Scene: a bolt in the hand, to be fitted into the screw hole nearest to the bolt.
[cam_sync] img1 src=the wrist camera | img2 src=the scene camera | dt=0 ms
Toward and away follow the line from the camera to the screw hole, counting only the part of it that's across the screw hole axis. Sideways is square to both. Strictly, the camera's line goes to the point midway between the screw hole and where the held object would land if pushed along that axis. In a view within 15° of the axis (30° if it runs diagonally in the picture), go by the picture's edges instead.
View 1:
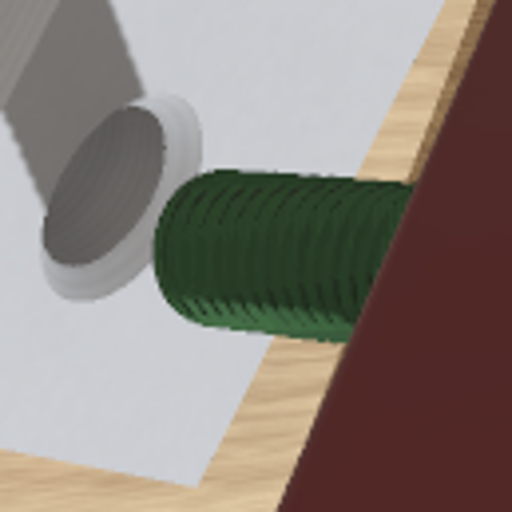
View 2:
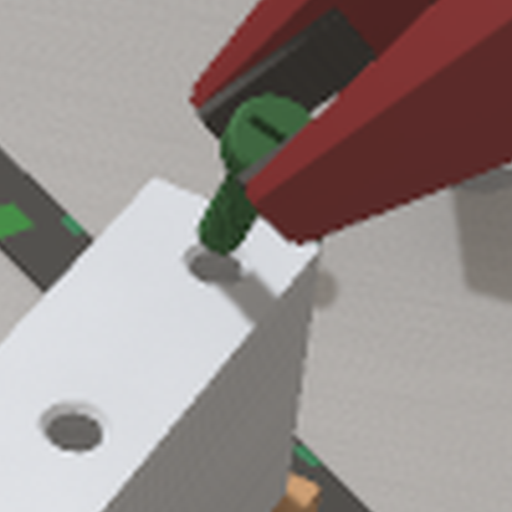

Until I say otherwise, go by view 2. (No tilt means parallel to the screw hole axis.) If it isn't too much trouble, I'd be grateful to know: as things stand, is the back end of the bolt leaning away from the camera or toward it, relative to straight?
Toward
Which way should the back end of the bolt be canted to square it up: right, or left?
It should be canted left.
